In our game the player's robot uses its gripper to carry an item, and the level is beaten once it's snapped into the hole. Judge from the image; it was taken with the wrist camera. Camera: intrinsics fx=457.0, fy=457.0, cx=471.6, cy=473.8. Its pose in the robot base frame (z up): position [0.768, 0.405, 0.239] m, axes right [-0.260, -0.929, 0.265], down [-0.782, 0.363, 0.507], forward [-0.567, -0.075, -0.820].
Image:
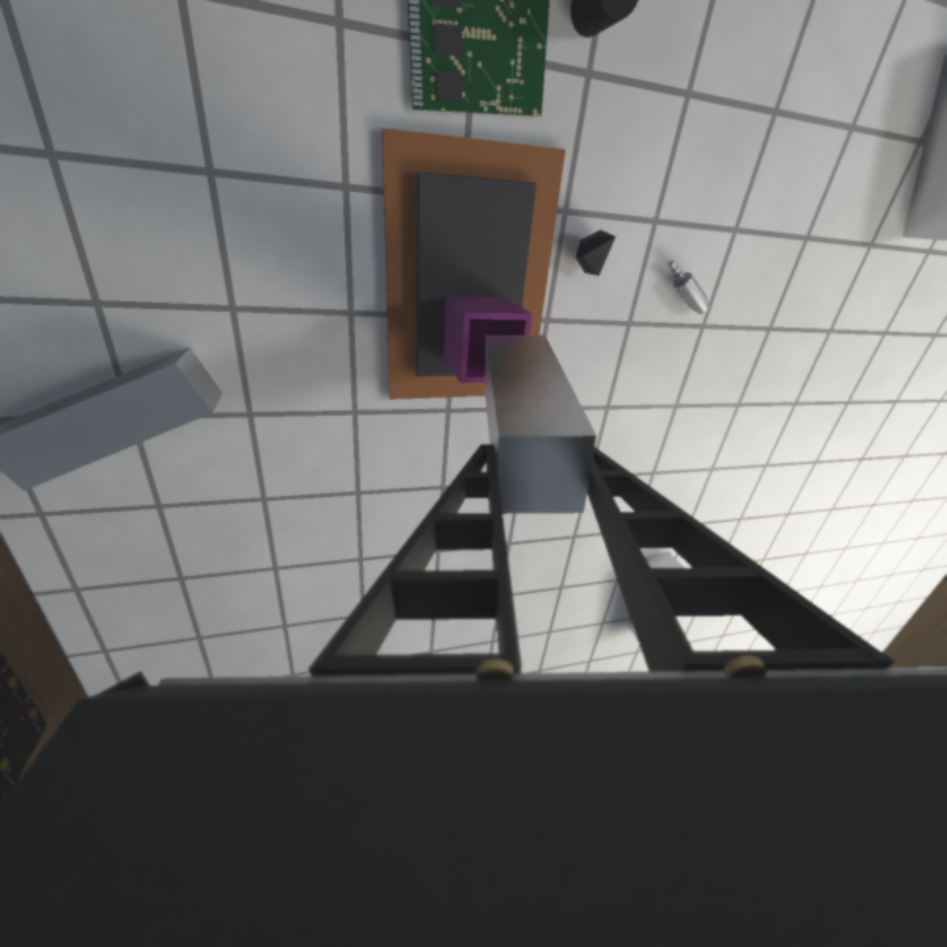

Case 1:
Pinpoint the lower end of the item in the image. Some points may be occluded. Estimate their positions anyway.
(513, 364)
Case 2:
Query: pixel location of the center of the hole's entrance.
(495, 349)
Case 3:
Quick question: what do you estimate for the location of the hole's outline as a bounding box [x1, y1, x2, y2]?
[466, 319, 526, 377]
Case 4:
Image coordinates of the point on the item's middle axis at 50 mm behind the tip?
(527, 414)
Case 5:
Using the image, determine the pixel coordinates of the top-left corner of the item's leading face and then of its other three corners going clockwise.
(485, 335), (545, 334), (540, 391), (484, 391)
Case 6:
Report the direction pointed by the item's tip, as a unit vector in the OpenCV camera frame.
[-0.01, -0.54, 0.84]
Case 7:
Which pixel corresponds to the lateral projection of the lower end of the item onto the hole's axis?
(506, 358)
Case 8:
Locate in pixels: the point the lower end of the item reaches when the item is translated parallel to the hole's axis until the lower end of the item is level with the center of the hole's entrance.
(503, 354)
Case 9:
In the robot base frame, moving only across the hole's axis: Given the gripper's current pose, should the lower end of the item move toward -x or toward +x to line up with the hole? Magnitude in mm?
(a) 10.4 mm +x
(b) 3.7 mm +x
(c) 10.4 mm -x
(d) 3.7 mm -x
b
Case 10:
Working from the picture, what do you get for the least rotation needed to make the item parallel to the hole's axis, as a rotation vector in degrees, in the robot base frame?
[14, -3, 0]
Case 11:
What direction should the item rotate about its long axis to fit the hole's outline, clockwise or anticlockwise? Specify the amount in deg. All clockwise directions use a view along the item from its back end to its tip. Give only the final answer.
Clockwise, 4.3°
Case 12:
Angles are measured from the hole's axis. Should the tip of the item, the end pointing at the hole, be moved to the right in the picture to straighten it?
No
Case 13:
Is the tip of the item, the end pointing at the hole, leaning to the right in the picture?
Yes
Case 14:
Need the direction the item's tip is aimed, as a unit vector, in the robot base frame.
[-0.05, -0.25, -0.97]
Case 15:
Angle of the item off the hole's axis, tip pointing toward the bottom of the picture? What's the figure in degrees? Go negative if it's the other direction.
-1.2
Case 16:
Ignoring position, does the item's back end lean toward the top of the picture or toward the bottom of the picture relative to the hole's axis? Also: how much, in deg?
Down, 1.2°
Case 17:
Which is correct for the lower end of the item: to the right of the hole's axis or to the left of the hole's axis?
Right
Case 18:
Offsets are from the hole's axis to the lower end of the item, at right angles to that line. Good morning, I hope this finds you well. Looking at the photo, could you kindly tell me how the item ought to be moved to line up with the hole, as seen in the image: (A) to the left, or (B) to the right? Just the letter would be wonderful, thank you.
A
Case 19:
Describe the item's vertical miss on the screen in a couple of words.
Too far down
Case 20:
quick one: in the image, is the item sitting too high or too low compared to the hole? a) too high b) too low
b
